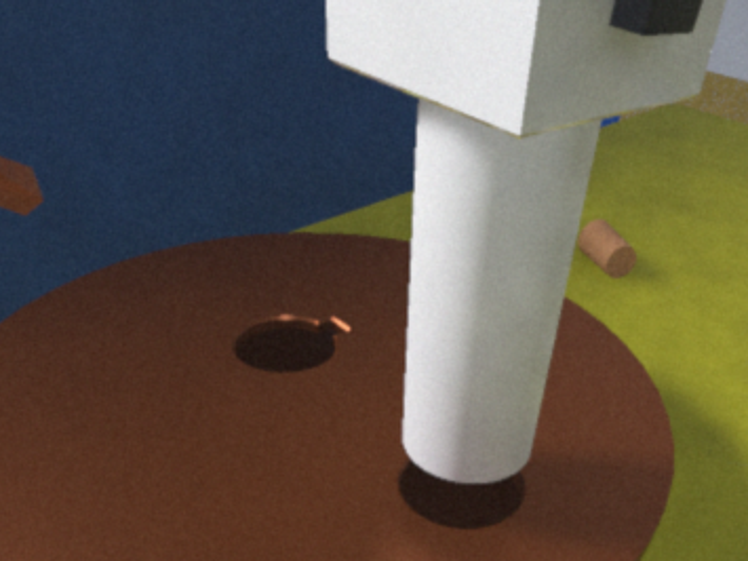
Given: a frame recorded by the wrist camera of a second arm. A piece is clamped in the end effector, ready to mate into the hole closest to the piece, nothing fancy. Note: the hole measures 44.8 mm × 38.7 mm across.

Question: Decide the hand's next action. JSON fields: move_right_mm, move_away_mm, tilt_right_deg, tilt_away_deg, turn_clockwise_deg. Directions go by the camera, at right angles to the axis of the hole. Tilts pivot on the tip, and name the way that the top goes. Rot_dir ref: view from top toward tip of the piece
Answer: {"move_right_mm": 0.0, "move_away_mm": -0.1, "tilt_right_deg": 0, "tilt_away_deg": 0, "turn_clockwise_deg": 0}
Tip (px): (467, 439)
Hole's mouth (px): (461, 482)
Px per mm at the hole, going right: 3.2
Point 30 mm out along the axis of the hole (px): (472, 405)
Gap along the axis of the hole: 1.7 cm
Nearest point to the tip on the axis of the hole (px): (467, 439)
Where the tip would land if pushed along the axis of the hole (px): (461, 482)
